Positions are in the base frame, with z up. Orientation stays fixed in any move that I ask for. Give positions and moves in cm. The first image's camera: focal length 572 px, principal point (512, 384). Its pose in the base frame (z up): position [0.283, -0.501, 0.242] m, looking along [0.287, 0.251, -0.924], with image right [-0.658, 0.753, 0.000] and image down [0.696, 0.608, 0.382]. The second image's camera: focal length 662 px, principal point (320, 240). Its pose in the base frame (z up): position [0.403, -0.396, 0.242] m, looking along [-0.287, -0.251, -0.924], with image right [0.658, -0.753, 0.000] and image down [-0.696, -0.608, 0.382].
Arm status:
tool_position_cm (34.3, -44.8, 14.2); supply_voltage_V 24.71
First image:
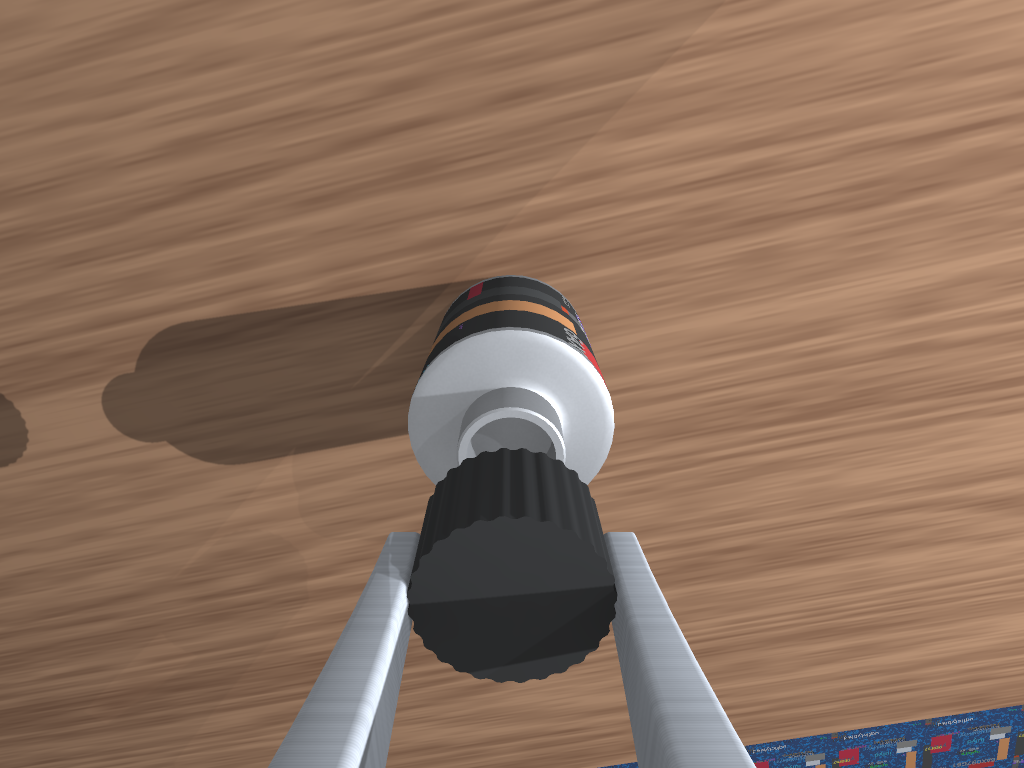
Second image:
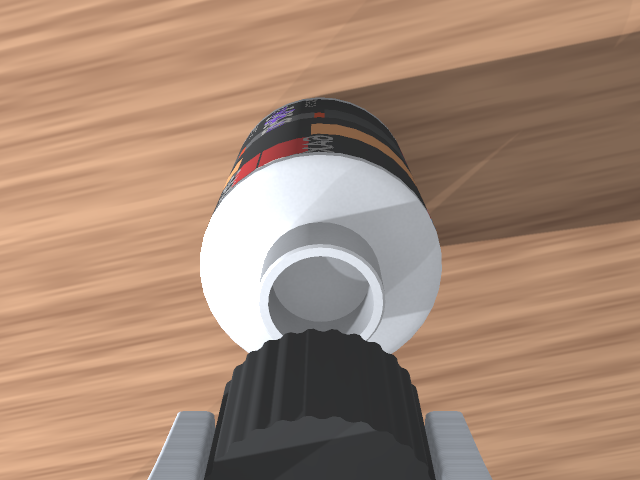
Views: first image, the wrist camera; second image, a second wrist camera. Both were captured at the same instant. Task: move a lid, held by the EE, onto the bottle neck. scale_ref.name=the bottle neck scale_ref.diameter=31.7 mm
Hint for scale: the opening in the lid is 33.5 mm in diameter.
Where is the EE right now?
(34.3, -44.8, 14.2)
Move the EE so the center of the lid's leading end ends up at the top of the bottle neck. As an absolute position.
(34.6, -44.5, 10.5)
